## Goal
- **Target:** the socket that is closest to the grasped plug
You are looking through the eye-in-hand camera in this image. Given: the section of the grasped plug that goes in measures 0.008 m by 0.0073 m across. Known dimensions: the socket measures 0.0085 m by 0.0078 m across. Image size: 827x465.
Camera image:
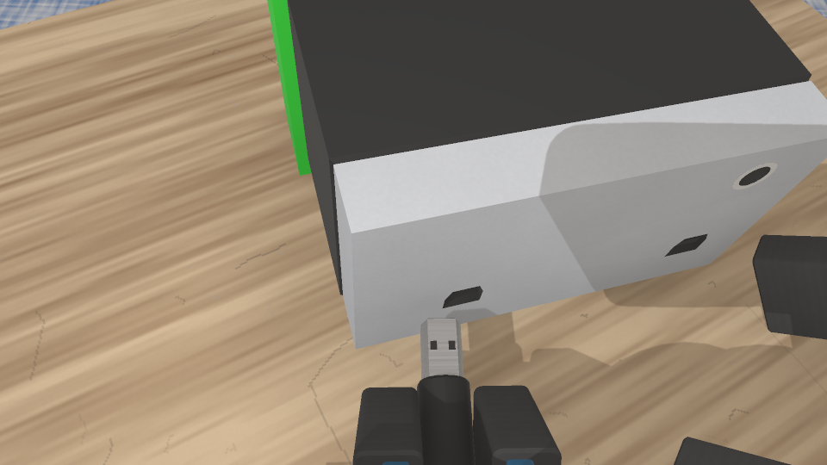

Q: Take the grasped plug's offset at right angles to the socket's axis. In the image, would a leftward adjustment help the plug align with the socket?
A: No
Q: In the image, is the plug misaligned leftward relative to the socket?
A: Yes
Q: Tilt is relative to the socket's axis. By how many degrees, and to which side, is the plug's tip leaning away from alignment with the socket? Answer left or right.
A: 14 degrees, right
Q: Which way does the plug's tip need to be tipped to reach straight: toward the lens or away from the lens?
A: Toward the lens, by 4°.
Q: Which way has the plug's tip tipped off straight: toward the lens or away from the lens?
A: Away from the lens, by 4°.
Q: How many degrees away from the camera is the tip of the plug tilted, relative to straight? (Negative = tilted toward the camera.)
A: 4°
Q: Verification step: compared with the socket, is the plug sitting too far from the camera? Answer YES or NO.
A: NO
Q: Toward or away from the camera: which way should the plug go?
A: Away from the camera
